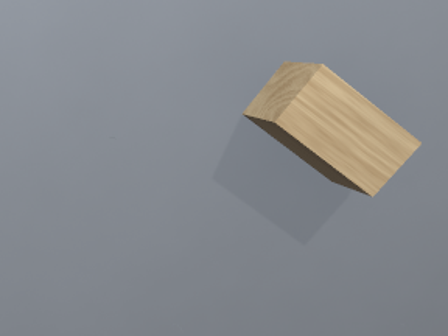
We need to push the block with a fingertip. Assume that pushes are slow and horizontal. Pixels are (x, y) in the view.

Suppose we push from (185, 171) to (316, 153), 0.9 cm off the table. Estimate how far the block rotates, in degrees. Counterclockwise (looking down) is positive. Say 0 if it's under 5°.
25
